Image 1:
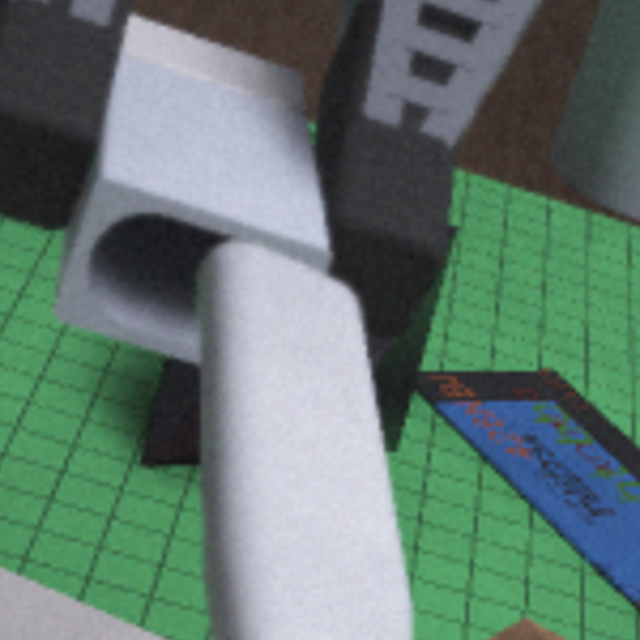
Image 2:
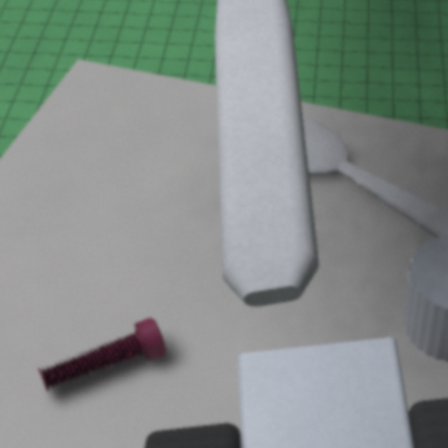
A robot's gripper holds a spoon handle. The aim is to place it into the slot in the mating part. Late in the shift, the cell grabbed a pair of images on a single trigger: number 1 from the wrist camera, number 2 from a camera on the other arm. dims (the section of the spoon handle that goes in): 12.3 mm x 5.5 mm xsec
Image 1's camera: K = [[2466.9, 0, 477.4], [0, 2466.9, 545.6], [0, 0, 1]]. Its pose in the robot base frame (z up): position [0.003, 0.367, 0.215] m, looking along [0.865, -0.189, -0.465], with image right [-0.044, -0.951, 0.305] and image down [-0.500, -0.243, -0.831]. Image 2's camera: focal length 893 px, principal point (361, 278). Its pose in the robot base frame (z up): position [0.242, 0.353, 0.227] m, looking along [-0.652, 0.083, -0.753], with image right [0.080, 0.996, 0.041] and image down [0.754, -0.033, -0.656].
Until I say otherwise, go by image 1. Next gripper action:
Roll the spoon handle 6° anticlockwise, as seen from its back end. Move the spoon handle 6.4 mm to the left and 3.4 mm further from the camera. Then guide it straight in.
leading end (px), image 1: (277, 277)
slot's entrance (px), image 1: (192, 285)
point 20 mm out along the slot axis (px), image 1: (193, 385)
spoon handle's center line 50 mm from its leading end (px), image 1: (307, 587)
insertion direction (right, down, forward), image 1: [-0.11, -0.44, 0.89]
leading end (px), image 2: (272, 296)
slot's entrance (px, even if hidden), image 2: (319, 371)
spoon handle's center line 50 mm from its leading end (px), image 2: (254, 35)
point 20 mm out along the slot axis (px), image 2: (306, 244)
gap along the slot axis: 8.1 mm
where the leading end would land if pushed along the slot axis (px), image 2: (276, 352)
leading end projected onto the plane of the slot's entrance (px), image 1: (274, 240)

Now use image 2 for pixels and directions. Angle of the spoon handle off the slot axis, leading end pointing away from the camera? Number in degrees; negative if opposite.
0
